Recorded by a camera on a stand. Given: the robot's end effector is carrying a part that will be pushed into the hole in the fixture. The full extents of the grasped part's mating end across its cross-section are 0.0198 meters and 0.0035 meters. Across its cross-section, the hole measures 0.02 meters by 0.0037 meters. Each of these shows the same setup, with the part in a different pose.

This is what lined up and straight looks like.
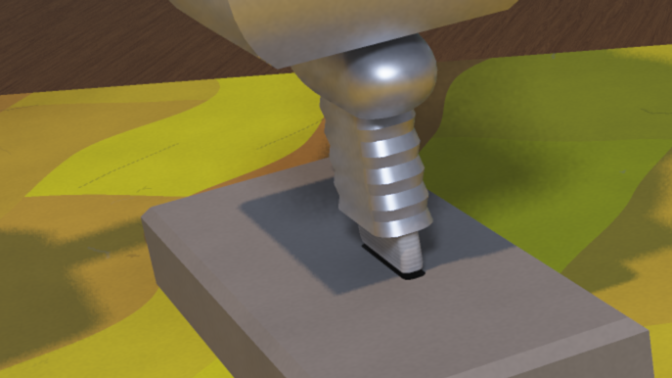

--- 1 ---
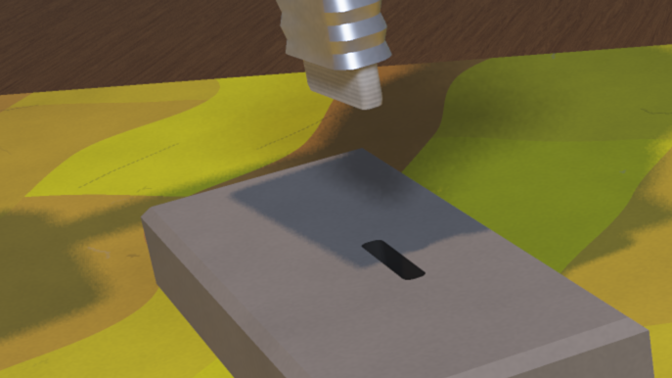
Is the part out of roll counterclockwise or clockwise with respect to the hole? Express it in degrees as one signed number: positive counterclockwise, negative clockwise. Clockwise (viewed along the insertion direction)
+7
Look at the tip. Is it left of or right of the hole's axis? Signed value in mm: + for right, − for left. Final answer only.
-3
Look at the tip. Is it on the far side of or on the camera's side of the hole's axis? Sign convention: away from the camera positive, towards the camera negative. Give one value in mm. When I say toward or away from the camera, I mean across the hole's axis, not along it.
-1
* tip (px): [345, 96]
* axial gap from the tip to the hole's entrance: 27 mm

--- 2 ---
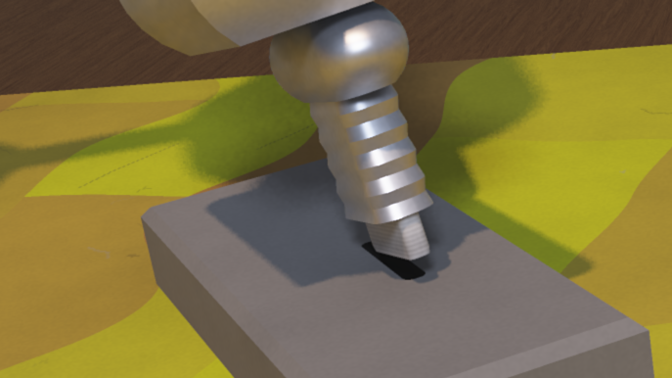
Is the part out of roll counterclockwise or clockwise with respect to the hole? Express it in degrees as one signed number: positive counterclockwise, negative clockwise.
-1
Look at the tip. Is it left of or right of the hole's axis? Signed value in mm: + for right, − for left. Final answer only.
+2
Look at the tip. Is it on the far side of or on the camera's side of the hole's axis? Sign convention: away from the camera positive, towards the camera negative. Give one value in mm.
-5
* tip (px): [402, 251]
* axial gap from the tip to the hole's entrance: 3 mm

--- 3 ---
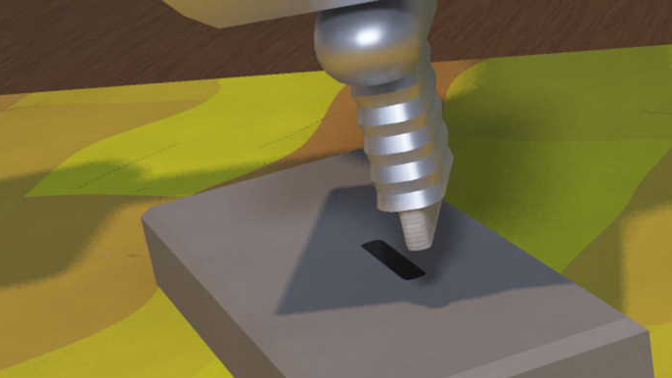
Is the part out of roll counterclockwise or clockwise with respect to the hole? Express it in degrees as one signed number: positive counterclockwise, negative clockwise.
-29
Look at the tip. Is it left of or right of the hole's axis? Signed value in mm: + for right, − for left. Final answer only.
+6
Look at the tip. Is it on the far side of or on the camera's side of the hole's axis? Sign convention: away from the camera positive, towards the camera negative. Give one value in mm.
-17
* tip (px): [425, 223]
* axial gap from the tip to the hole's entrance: 11 mm

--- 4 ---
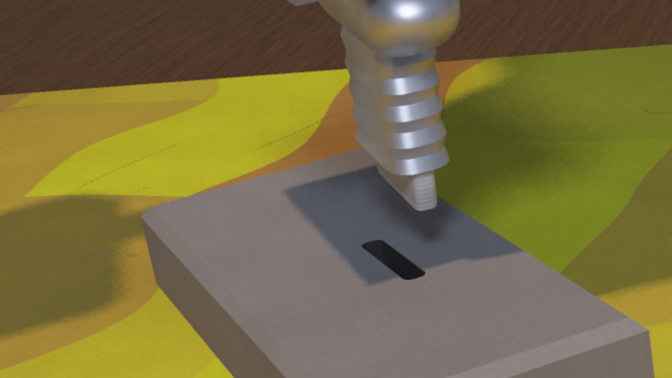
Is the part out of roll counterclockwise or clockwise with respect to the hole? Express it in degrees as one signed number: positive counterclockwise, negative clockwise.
-3
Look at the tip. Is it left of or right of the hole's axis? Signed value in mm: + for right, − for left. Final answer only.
+4
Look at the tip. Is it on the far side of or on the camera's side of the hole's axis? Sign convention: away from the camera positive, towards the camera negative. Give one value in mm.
+1
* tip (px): [406, 188]
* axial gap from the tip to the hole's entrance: 11 mm

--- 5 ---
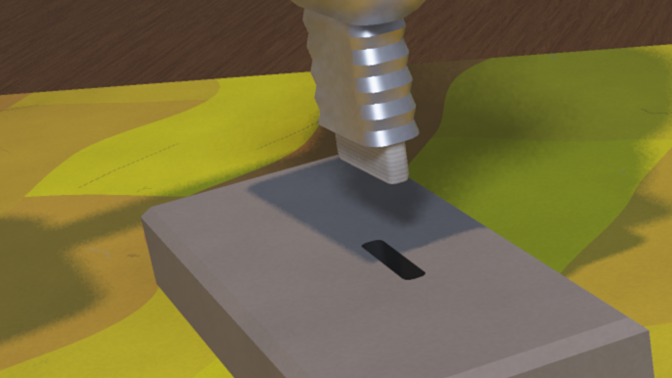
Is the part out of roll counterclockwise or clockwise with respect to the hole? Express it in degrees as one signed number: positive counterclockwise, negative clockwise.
+5
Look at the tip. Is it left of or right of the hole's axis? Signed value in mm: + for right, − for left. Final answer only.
0
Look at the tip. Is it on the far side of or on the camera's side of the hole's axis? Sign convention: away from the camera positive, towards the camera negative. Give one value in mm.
+7
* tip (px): [373, 168]
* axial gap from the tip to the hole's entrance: 13 mm
